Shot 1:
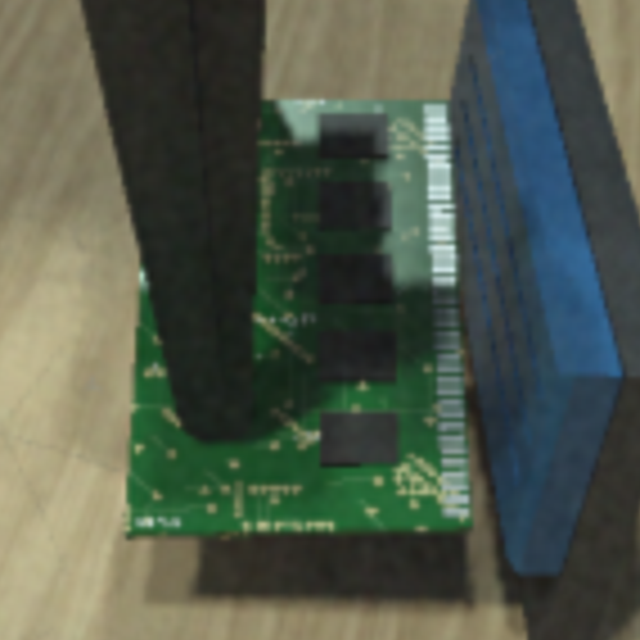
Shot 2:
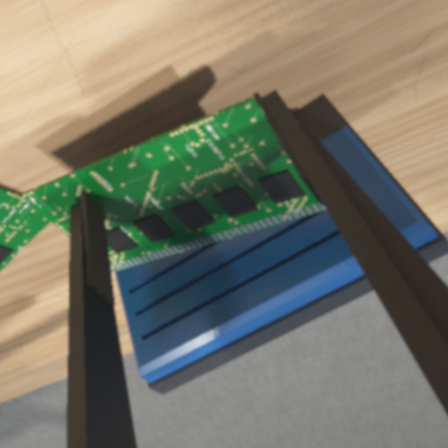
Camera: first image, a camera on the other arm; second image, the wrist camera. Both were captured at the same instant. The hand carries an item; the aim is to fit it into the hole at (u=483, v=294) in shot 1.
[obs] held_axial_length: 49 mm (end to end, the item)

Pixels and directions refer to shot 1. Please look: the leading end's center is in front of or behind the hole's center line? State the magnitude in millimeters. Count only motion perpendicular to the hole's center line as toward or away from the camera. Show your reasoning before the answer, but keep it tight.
Shot 1: leading end at (459, 300), hole at (483, 294)
Shot 2: leading end at (209, 242), hole at (224, 236)
Let g be the gap along the axis, d the offset away from shot 1's camera, and s the offset downward in shot 1
s ≈ 1.0 mm
In shot 1 it looks 3.7 mm out along the axis: 0.98 g + 0.21 d = 3.7
In shot 2 it looks 4.5 mm across the axis (down is positive): -0.95 d + 0.3 s = 4.5
Solving: g = 4.7 mm, d = -4.4 mm
=> in front, 4.4 mm

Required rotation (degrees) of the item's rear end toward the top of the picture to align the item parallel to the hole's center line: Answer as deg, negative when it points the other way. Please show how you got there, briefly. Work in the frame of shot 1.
Leading end at (459, 300)
30 mm back along its center line: (262, 302)
If it were straight, that would be at (263, 291)
The difference has a component of 11.4 px toward the bottom of the picture
At about 6.69 px/mm, that's 11.4 / 6.69 = 1.7 mm
Its rear end leans asin(1.7 / 30) = 3° that way, so its leading end points toward the top of the picture
=> +3

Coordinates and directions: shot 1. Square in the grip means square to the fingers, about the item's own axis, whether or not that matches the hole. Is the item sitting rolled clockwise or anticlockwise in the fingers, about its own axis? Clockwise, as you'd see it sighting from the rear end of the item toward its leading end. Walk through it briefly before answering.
Across its leading end, its midline runs from (448, 111) to (471, 519)
Square in the fingers, that would run from (447, 143) to (474, 489)
So it's rolled about 11° clockwise
=> clockwise

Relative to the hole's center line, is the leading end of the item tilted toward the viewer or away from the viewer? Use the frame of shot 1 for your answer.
toward

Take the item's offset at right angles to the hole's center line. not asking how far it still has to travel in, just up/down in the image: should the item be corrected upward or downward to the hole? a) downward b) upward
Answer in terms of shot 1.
b

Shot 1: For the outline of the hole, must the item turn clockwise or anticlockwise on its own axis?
anticlockwise
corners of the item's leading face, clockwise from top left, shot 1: (449, 107), (471, 516), (471, 521), (448, 114)
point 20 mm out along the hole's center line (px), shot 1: (356, 288)
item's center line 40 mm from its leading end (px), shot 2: (140, 169)
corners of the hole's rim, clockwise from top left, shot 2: (132, 287), (326, 174), (329, 178), (133, 292)
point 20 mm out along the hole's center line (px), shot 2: (191, 210)
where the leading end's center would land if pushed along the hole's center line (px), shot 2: (216, 248)
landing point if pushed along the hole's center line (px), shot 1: (489, 301)
